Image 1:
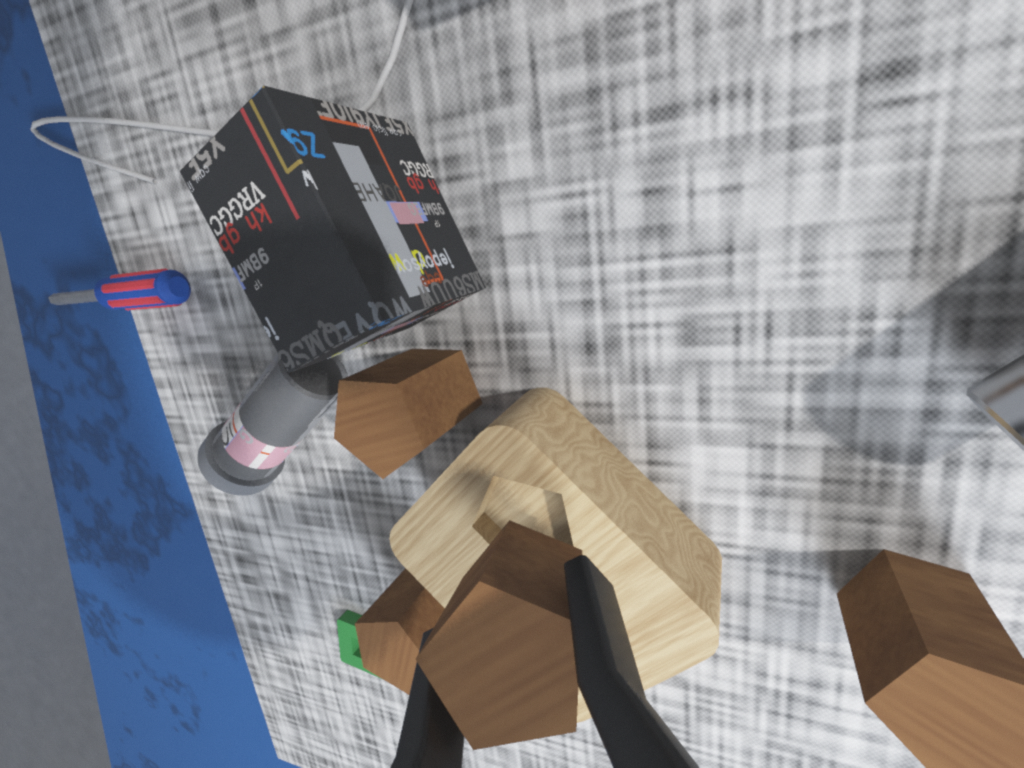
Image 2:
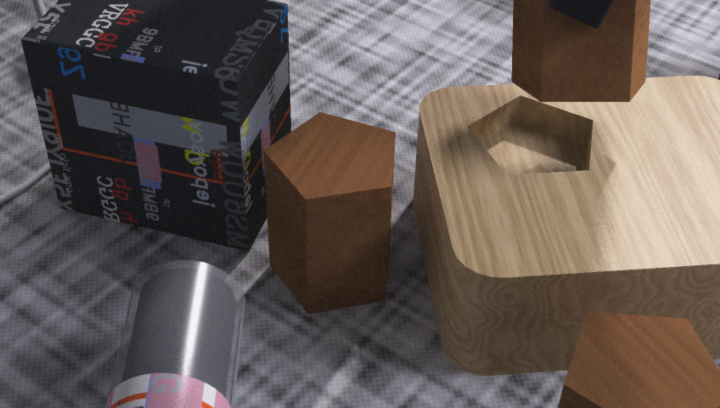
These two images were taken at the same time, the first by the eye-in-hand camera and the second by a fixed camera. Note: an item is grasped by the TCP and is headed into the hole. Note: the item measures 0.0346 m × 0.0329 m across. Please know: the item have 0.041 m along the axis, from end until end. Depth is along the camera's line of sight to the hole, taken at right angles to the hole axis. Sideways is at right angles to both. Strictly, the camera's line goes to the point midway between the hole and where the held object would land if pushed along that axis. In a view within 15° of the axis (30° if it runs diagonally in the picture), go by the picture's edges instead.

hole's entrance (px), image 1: [523, 526]
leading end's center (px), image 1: [527, 583]
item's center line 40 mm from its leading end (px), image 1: [504, 666]
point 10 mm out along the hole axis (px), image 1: [510, 545]
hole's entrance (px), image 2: [535, 136]
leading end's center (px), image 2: [579, 87]
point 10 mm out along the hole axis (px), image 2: [540, 106]
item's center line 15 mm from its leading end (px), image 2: [582, 29]
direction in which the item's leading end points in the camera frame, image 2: [0.03, 0.94, 0.35]
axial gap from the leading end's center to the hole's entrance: 16 mm
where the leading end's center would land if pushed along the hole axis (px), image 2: [570, 135]
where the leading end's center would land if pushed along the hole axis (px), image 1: [545, 549]
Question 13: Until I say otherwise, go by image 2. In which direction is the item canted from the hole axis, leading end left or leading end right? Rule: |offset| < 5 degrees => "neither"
right
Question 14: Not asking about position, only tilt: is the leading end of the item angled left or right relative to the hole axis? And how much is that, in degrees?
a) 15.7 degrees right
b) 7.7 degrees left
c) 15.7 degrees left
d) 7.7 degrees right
d
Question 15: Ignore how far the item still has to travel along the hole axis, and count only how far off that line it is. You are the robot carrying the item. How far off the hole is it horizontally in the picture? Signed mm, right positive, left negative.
+9 mm
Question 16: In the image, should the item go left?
Yes
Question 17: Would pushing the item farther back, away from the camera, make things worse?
Yes
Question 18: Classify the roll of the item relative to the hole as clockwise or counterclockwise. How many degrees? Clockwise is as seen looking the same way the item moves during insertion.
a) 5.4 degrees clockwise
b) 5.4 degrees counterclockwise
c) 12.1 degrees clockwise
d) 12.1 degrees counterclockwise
c
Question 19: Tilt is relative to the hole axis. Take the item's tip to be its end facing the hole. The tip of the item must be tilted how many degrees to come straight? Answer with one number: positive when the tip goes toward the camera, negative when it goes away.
-20.6°
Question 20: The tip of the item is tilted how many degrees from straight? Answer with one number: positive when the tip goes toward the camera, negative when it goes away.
+20.6°
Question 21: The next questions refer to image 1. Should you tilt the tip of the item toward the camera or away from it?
toward
